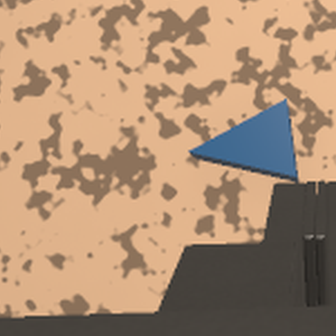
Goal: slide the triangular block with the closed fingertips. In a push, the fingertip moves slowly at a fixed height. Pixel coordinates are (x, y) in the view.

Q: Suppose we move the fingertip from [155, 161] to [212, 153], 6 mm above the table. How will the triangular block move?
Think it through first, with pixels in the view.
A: In the view, it goes mostly right.
The center of mass is at [259, 146].
The push's line passes through the center of mass.
Pushing right, through the center of mass, slides it with almost no turn.
Answer: It slides along with almost no turn.
